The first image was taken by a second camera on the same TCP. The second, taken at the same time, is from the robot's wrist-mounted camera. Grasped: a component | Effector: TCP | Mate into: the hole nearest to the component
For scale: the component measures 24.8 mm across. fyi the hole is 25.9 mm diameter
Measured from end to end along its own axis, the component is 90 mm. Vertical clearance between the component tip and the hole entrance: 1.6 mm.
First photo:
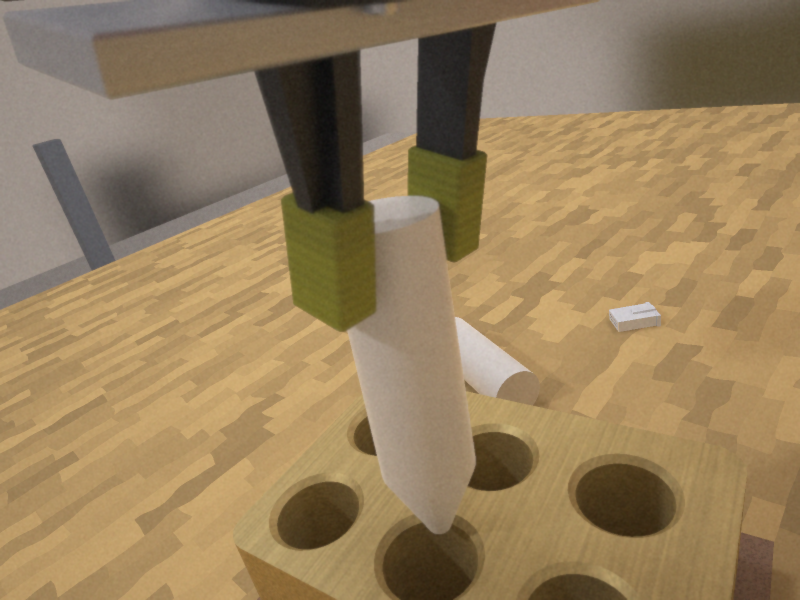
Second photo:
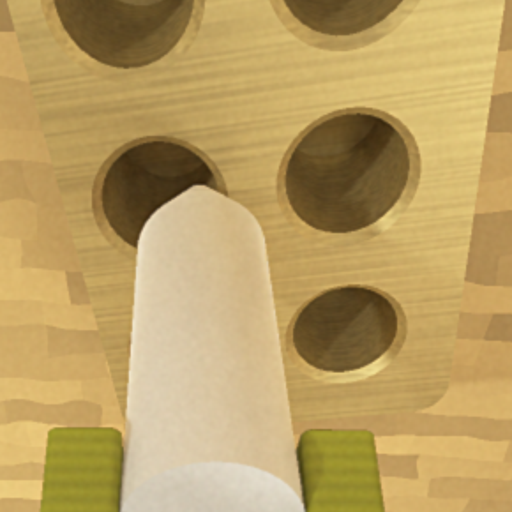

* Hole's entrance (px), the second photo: (160, 205)
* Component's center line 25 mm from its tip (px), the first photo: (426, 454)
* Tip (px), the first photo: (439, 524)

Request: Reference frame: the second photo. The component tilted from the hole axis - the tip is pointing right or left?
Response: Left
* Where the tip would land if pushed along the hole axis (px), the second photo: (199, 195)
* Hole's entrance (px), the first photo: (428, 555)
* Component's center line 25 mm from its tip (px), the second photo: (201, 262)
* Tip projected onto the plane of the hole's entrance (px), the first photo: (440, 529)

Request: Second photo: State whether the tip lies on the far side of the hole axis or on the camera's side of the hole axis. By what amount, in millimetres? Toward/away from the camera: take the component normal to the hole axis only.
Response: 3.0 mm to the camera's side

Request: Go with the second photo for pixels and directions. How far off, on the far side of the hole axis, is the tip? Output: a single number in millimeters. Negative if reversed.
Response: -3.0
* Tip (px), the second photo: (199, 199)
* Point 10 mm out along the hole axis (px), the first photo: (422, 529)
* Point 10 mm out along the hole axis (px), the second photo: (157, 229)

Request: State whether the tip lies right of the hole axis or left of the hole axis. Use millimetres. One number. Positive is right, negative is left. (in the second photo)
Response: 8.4

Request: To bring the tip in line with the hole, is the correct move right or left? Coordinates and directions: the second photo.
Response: Left
